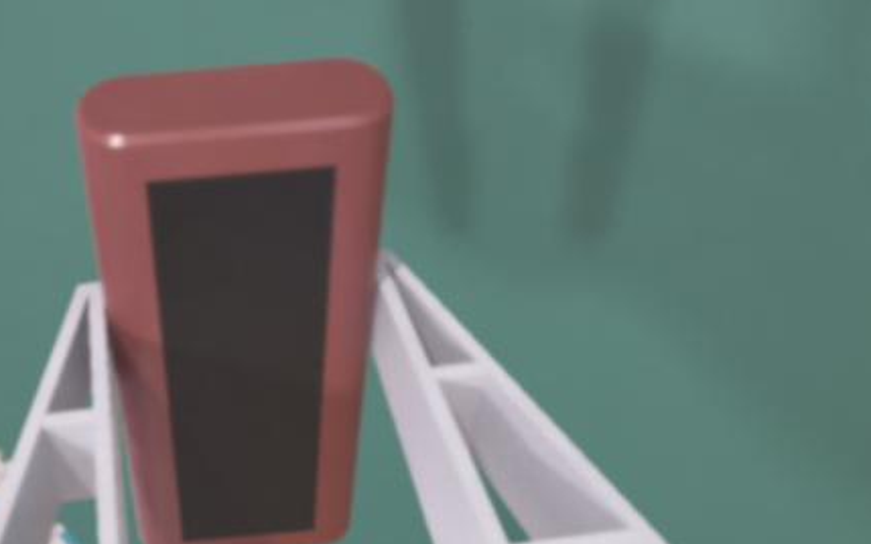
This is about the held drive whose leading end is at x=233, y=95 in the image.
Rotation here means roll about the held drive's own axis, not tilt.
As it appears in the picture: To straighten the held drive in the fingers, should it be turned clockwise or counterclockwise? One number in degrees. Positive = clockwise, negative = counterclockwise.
-2
